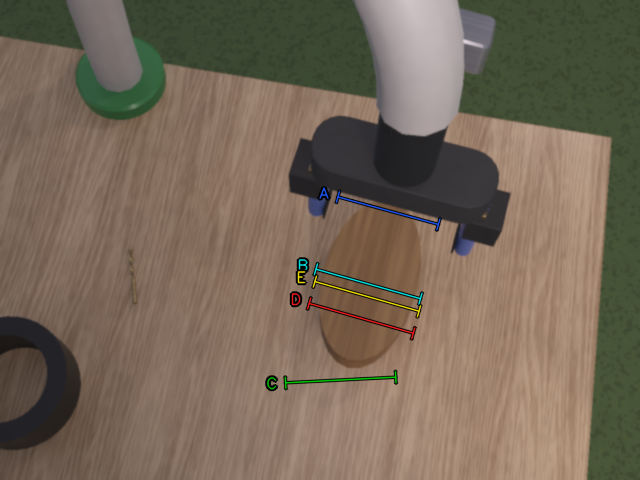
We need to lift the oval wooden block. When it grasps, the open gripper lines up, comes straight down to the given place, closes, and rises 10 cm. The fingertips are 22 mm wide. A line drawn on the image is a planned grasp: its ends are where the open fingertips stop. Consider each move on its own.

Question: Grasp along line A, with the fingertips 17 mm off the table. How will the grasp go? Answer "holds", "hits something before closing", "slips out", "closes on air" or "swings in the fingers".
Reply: slips out

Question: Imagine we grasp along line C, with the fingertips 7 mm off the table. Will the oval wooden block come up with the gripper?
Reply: No.
